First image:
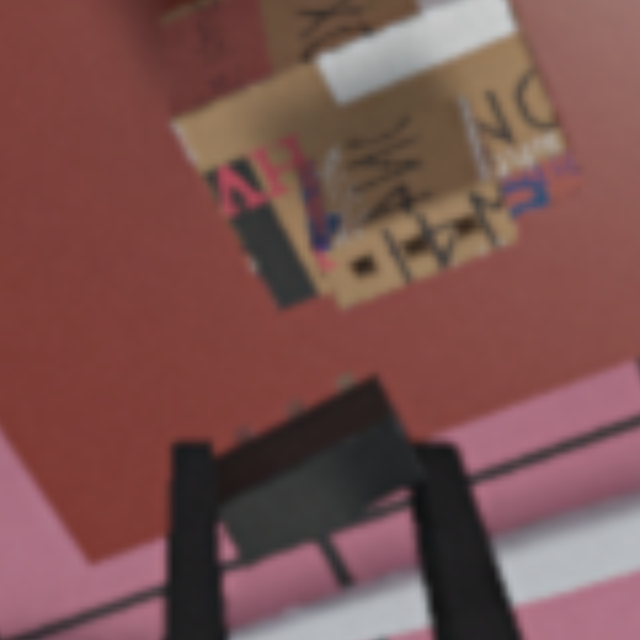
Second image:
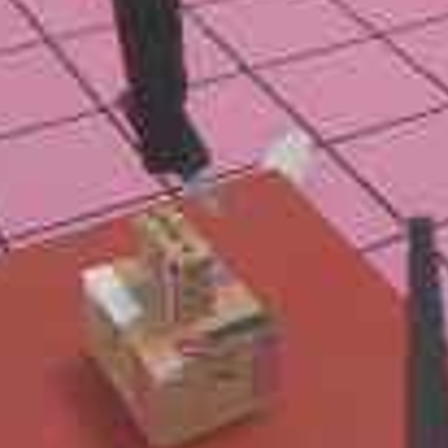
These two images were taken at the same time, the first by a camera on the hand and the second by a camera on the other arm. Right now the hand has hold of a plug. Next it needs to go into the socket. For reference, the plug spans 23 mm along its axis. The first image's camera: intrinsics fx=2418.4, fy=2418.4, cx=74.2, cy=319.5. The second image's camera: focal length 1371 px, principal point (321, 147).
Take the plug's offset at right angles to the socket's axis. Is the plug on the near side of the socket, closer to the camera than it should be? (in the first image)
No
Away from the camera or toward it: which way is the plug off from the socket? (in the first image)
away
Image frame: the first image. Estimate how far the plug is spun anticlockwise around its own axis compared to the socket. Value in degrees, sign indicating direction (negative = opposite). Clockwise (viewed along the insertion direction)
2
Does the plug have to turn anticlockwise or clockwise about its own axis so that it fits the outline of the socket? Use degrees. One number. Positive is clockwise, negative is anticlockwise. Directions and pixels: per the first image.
2
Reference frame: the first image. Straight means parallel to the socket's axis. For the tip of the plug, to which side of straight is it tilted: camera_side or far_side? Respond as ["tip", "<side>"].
["tip", "far_side"]
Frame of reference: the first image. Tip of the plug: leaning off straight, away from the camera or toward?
Away
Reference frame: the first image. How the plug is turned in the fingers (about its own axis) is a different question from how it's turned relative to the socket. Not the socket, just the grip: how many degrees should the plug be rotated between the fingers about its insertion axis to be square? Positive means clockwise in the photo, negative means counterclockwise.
29°
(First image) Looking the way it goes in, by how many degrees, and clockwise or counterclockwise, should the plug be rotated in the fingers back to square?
It should be rotated 29° clockwise back to square.
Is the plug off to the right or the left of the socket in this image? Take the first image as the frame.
The left
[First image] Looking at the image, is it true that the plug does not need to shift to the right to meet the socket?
No
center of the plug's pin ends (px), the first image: (296, 408)
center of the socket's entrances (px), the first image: (414, 247)
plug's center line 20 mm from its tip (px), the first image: (316, 482)
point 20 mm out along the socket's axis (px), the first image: (447, 382)
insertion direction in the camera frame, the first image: [-0.03, -0.60, 0.80]
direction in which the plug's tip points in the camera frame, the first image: [0.01, -0.26, 0.96]
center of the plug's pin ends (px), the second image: (203, 201)
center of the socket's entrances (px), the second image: (174, 233)
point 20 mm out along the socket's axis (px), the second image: (169, 145)
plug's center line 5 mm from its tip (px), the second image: (192, 180)
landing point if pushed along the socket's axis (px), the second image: (206, 272)
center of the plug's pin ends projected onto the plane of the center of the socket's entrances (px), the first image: (279, 301)
